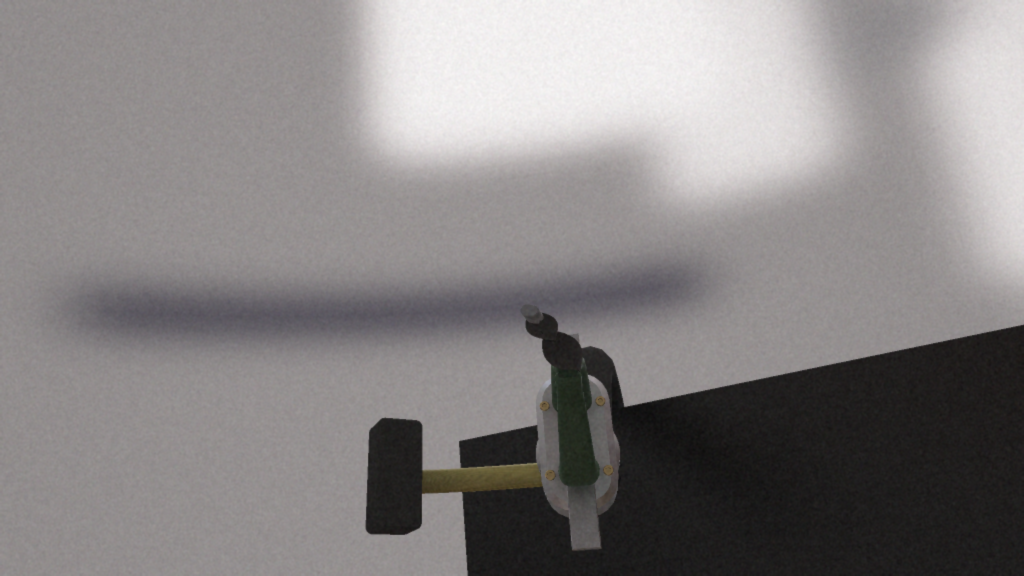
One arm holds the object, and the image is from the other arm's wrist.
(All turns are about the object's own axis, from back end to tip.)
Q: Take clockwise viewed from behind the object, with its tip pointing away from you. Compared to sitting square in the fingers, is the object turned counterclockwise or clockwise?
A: Counterclockwise
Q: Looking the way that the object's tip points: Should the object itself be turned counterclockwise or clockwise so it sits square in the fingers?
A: Clockwise
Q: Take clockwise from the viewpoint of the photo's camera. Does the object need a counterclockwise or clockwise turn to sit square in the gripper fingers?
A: Counterclockwise
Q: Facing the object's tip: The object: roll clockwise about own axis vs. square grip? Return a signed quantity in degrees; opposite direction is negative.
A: 16
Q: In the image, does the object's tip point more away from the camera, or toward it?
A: Toward
